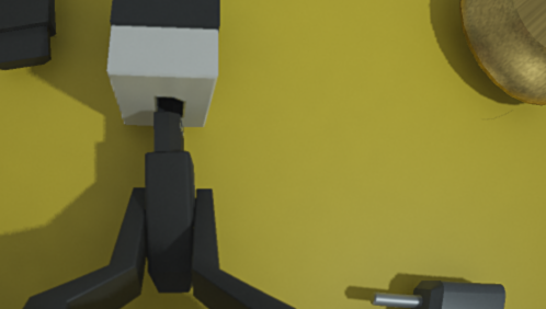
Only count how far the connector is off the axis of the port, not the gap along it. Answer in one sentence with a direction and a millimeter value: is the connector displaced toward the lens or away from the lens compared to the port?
It is displaced 6.8 mm away from the lens.
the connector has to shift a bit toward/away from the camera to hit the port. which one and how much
toward, 6.8 mm
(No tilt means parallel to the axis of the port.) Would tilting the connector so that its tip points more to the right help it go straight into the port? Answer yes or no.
yes
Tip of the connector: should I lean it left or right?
Right.
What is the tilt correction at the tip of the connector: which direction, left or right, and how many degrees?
Right, 3°
